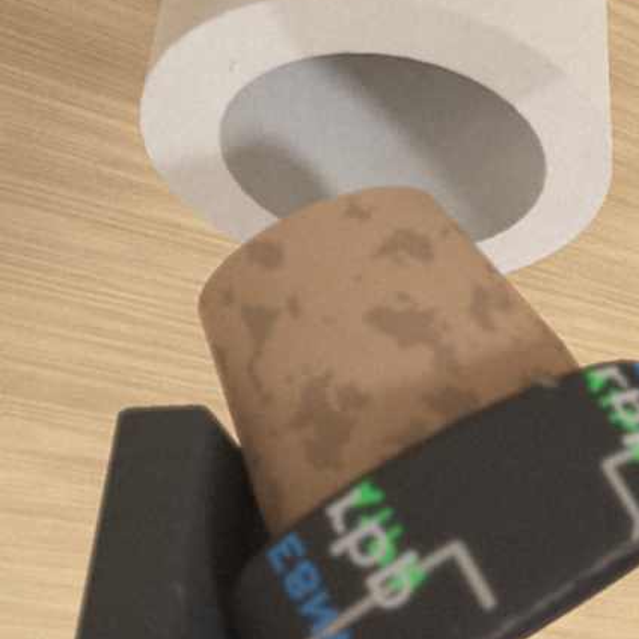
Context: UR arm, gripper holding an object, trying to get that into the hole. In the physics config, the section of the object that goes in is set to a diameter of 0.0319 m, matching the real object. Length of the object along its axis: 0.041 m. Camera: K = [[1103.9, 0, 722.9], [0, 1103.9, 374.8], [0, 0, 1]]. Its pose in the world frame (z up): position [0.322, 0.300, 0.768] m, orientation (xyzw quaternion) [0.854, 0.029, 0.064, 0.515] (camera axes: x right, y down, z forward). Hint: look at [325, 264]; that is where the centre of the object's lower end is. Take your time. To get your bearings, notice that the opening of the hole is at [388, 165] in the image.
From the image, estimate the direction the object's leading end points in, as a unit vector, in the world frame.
[-0.49, 0.19, -0.85]

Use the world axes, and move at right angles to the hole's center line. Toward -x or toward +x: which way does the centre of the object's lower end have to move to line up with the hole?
+x

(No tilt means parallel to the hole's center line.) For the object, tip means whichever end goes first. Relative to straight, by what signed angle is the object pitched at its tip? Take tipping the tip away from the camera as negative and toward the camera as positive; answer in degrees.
+5°

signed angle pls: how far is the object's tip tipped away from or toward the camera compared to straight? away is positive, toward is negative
-5°

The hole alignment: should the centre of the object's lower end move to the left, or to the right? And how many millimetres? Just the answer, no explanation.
Right, 5.2 mm

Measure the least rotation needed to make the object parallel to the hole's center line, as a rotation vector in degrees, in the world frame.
[-11, -30, 0]

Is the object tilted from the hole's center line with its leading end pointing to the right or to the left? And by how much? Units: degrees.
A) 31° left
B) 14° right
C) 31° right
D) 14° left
A

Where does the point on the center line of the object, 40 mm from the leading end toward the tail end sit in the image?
[529, 615]

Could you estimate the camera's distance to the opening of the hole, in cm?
12.3 cm

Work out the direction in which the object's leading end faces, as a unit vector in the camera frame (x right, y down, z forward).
[-0.53, -0.83, 0.16]

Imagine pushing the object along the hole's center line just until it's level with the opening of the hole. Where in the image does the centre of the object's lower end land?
[335, 163]
